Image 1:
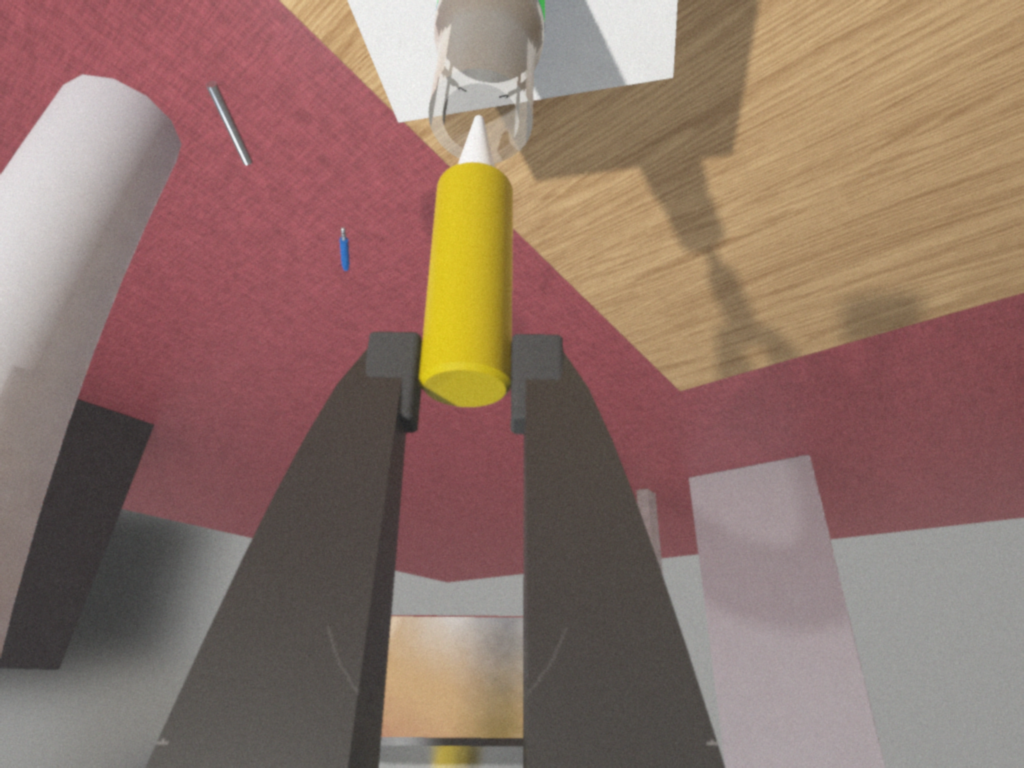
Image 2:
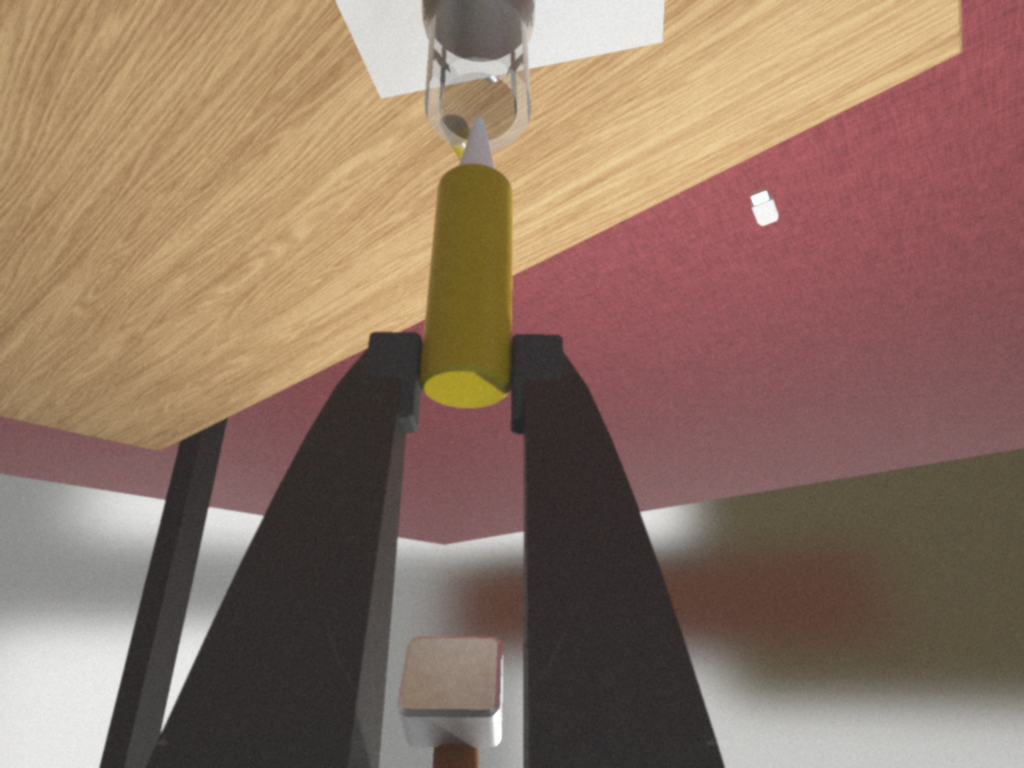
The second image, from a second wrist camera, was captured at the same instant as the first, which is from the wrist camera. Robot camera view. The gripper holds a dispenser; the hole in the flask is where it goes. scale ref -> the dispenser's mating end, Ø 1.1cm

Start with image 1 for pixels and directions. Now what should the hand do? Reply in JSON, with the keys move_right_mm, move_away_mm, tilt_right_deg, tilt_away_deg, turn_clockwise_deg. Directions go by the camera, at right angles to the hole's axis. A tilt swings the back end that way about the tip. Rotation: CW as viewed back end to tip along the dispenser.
{"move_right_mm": 0.4, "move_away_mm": 1.6, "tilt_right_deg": -2, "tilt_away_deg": -2, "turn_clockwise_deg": 0}
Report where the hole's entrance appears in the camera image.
(480, 120)
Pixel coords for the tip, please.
(479, 119)
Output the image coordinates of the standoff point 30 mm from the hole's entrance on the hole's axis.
(472, 206)
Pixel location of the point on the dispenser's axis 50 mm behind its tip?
(470, 284)
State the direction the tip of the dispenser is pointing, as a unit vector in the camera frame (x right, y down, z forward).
[0.00, -0.89, 0.45]
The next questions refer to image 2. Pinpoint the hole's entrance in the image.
(478, 109)
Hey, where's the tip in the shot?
(479, 121)
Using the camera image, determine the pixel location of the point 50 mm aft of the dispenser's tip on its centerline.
(470, 285)
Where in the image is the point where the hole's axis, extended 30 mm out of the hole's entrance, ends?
(477, 203)
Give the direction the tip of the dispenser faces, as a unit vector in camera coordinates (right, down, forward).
[0.00, -0.89, 0.45]
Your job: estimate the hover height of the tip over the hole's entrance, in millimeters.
2 mm
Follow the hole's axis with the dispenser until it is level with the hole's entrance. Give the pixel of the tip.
(479, 115)
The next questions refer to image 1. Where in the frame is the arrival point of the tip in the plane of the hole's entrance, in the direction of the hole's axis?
(479, 114)
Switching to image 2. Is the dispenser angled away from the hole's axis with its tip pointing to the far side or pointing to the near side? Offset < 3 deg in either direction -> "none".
none
